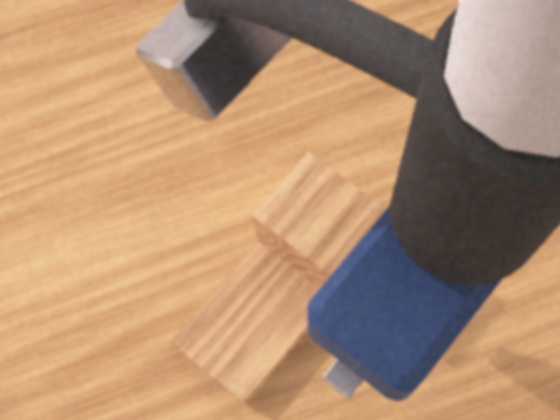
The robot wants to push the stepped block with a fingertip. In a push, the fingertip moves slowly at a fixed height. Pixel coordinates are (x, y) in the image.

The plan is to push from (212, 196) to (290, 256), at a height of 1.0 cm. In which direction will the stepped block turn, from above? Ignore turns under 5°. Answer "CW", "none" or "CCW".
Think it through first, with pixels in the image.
In the image, it goes mostly right.
The center of mass is at (299, 257). Projected to the push's height, it's at (300, 262).
The push's line passes through the center of mass.
Pushing right, through the center of mass, slides it with almost no turn.
Answer: none
